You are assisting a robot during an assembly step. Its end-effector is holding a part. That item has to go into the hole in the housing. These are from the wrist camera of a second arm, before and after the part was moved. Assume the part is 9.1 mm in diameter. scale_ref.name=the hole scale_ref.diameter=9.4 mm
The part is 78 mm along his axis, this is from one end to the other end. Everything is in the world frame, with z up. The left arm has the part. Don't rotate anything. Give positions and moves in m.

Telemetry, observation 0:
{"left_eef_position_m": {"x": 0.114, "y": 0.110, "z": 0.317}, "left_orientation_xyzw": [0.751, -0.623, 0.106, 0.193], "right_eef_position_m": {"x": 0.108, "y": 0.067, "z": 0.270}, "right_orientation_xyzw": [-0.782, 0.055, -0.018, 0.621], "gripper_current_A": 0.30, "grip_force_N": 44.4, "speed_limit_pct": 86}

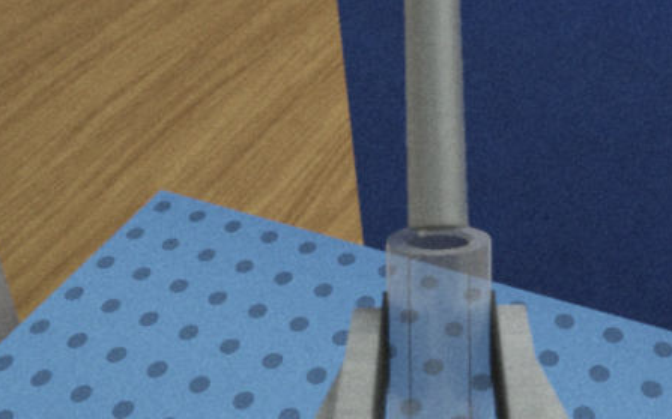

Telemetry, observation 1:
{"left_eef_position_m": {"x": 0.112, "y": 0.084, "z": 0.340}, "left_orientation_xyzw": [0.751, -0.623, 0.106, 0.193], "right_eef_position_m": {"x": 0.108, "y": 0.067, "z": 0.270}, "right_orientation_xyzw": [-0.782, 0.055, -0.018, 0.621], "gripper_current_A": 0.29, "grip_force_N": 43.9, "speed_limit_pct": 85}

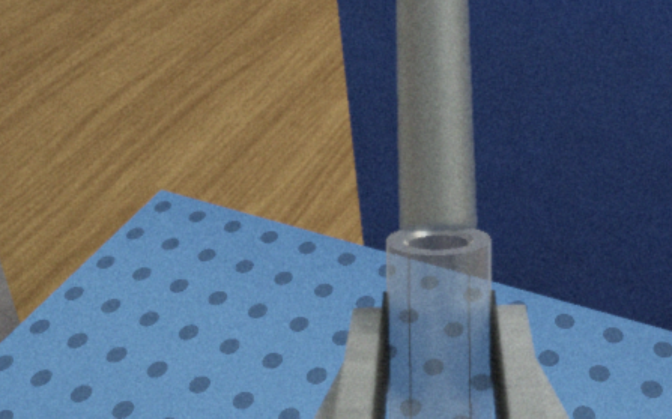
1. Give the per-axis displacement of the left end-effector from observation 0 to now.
{"x": -0.002, "y": -0.026, "z": 0.023}

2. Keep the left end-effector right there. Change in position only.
{"x": 0.000, "y": 0.000, "z": 0.000}
